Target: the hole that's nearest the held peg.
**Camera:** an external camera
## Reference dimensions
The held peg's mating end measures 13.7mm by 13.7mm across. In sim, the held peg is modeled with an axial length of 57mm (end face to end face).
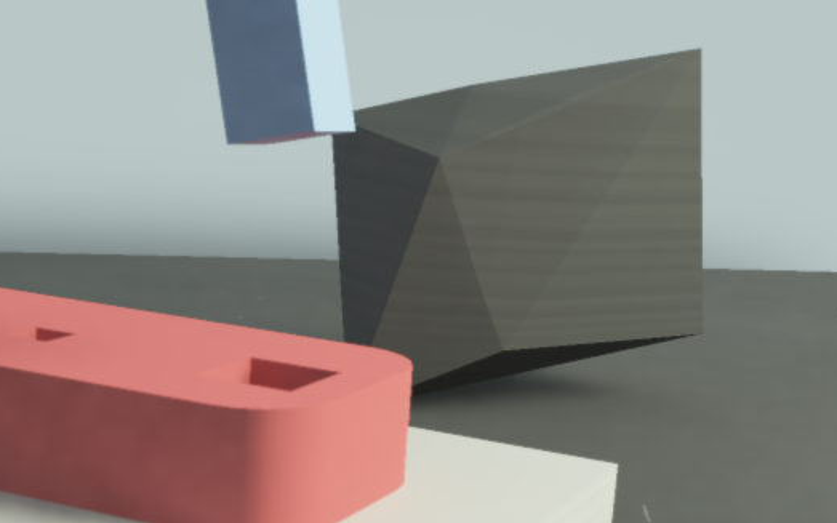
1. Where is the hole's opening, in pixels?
(269, 373)
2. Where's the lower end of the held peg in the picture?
(292, 137)
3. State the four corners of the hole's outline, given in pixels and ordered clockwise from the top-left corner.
(194, 375), (250, 357), (342, 372), (290, 391)
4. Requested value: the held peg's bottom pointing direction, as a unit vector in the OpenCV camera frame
[0.13, 0.98, 0.16]
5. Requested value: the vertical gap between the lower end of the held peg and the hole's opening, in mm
33.4
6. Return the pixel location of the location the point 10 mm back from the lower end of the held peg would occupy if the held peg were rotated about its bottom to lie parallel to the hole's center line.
(295, 65)
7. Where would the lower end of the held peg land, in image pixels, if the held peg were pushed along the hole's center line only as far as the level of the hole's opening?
(282, 368)
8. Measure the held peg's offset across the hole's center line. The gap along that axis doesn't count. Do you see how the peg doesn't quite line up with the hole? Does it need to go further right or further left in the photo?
It needs to go further left.
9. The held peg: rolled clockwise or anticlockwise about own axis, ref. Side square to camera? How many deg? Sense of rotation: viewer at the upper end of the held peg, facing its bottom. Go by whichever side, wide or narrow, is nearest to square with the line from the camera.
25 deg clockwise
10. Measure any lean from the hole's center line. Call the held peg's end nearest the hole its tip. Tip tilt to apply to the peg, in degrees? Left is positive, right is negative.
+11°
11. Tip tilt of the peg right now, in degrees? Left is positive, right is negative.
-11°
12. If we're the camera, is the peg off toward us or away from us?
away from us
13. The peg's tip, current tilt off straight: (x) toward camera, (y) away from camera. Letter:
x
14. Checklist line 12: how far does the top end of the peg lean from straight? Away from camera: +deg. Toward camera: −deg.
8°
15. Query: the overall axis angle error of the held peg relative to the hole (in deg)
13
